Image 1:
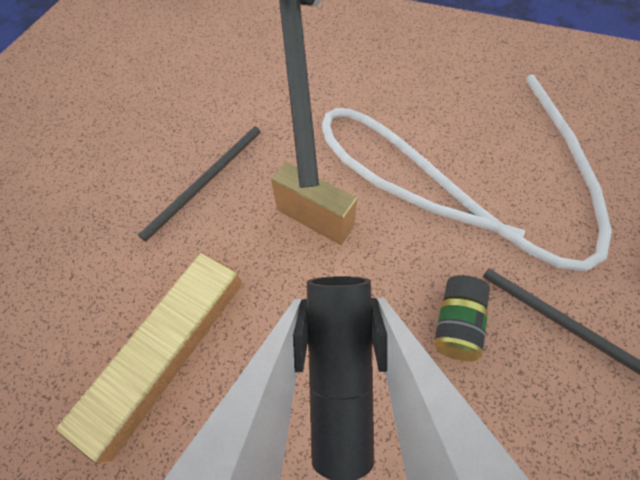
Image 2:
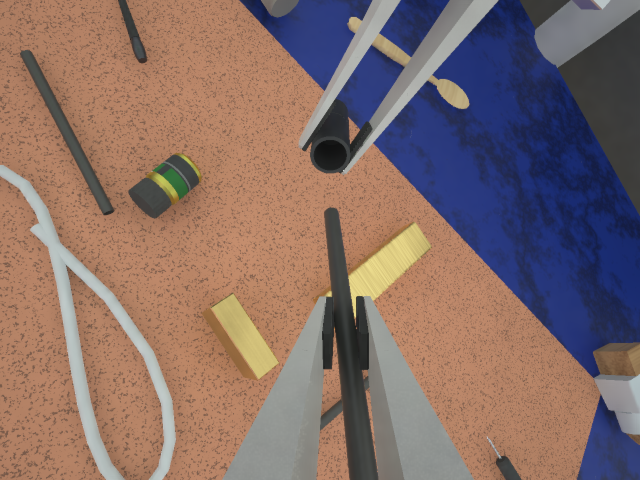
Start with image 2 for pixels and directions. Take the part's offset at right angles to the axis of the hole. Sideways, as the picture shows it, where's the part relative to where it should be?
Too far right
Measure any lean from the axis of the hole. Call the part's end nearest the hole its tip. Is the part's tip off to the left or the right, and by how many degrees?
The left, 5°
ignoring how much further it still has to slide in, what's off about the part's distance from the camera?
it's too far
